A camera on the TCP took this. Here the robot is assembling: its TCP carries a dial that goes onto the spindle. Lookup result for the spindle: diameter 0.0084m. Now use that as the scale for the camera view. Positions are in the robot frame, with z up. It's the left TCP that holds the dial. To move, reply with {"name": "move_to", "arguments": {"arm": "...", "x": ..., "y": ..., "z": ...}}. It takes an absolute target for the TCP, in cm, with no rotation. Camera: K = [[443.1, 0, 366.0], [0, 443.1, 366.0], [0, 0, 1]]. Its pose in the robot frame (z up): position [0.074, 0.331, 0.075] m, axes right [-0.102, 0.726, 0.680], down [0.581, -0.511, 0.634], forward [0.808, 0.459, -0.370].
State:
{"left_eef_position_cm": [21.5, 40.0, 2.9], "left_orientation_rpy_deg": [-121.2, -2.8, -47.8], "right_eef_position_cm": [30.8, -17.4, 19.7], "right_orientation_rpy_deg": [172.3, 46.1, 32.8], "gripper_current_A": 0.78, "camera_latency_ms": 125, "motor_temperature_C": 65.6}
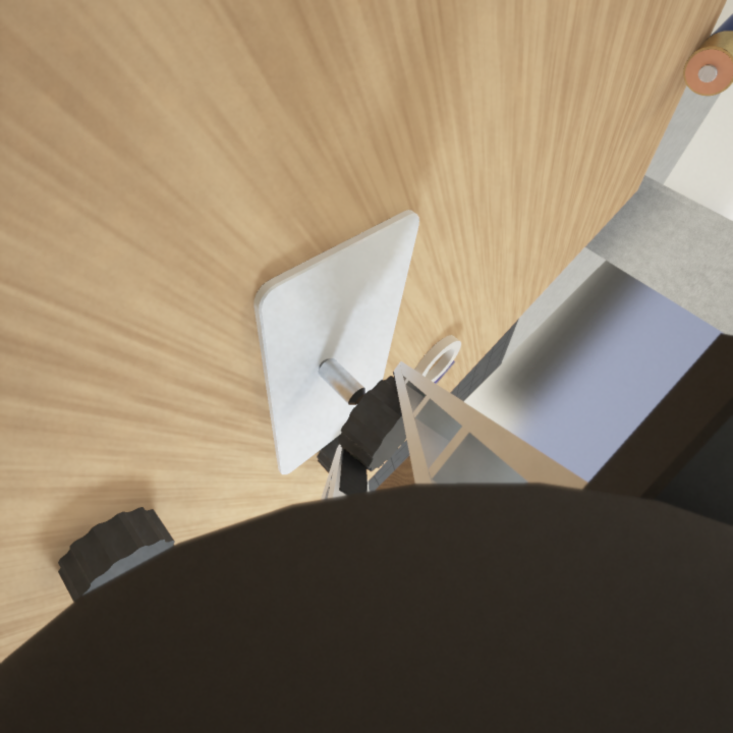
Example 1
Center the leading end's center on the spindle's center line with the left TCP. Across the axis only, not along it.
{"name": "move_to", "arguments": {"arm": "left", "x": 21.3, "y": 40.0, "z": 2.9}}

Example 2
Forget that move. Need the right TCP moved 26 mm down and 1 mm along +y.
{"name": "move_to", "arguments": {"arm": "right", "x": 30.8, "y": -17.3, "z": 17.1}}
